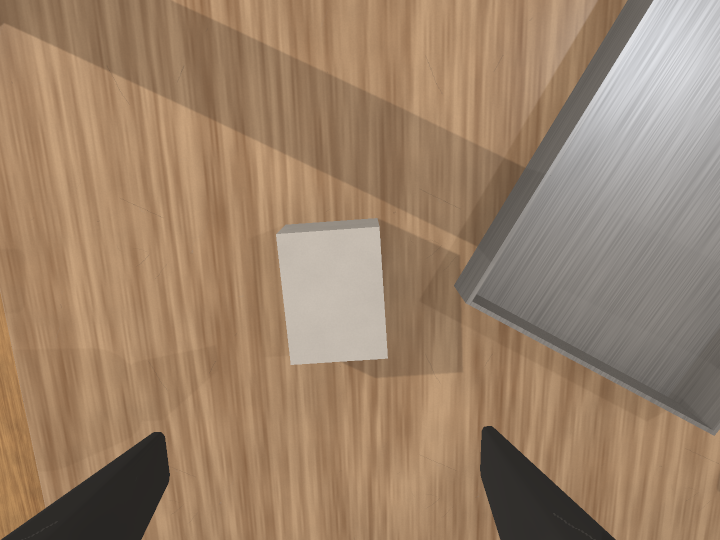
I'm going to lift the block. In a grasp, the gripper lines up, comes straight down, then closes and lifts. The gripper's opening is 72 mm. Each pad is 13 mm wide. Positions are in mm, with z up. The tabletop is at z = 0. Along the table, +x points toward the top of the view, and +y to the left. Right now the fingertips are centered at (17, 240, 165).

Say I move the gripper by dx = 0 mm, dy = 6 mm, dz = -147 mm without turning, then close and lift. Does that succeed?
Yes.
